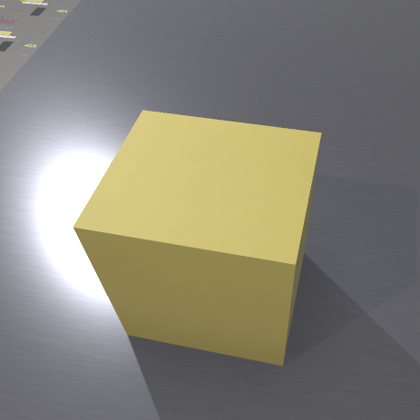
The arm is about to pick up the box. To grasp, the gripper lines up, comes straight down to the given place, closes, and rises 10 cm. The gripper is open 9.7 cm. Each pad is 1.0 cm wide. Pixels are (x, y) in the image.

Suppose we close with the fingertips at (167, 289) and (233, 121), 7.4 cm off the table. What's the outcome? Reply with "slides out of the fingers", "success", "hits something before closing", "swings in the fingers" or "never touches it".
success
